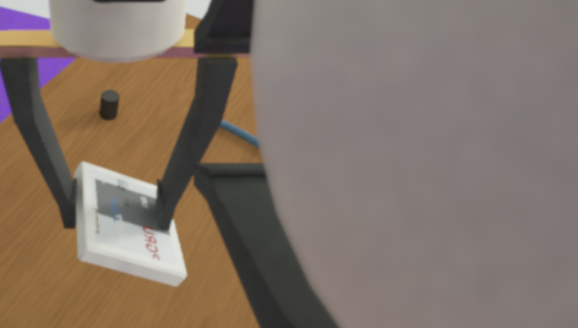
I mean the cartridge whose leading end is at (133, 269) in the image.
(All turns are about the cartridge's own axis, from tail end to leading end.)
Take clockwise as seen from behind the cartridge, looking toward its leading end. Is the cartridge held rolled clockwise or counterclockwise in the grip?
Counterclockwise
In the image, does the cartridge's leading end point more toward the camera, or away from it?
Toward
